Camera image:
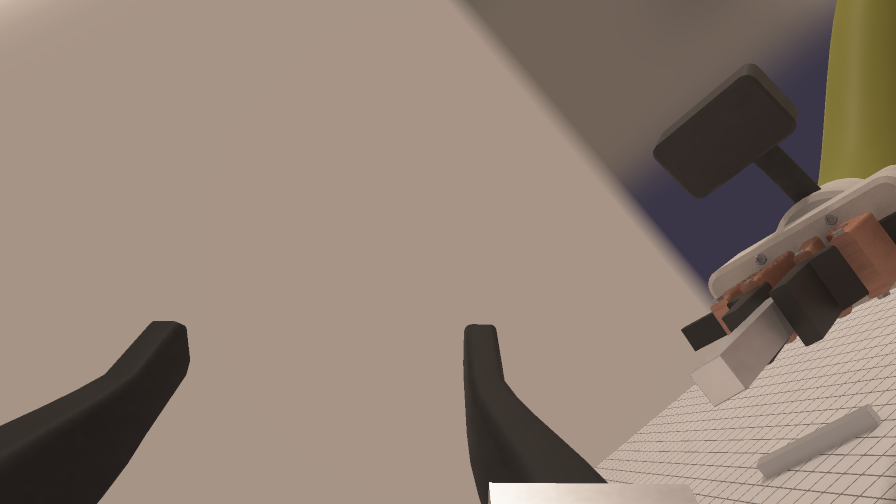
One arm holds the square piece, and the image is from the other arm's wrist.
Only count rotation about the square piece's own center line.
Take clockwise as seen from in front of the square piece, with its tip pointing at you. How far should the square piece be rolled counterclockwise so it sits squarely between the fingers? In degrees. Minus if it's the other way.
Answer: -5

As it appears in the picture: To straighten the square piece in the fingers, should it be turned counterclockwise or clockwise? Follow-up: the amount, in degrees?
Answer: 5° clockwise
